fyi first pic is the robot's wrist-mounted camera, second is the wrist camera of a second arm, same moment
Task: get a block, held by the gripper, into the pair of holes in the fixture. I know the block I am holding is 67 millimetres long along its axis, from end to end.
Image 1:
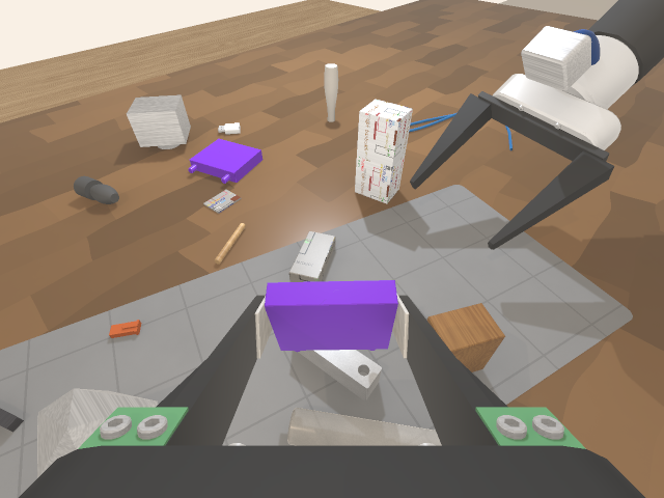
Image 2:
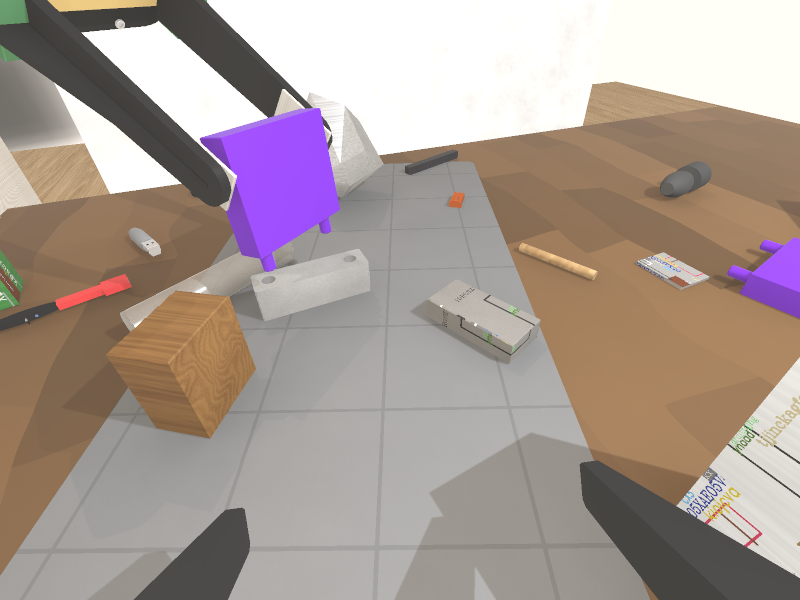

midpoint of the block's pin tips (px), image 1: (334, 346)
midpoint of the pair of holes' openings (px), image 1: (334, 349)
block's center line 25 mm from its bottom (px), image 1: (333, 329)
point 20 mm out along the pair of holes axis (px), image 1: (334, 334)
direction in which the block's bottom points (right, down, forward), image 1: [0.03, 0.62, 0.78]
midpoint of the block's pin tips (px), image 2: (300, 249)
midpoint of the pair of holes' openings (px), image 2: (310, 269)
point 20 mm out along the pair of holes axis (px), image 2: (304, 238)
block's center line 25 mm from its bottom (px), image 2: (288, 206)
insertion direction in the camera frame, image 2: [0.03, 0.79, 0.62]
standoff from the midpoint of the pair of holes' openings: 12 mm
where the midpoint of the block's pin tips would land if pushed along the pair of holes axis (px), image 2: (304, 267)
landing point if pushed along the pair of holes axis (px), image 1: (334, 355)
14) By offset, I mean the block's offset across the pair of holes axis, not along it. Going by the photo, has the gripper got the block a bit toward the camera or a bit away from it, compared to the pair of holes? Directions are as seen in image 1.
A bit toward the camera, 4 mm.
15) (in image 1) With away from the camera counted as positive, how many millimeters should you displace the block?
4 mm
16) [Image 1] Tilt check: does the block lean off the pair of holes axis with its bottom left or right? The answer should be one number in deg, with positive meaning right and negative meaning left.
2
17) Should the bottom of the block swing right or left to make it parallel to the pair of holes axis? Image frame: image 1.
left
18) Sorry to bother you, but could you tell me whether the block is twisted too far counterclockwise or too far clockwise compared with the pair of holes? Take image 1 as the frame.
Counterclockwise
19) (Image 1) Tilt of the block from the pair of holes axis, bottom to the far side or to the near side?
far side
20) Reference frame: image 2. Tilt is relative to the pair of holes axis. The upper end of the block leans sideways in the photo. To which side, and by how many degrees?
Left, 3°
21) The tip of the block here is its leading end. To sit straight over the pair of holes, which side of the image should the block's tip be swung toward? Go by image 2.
Left
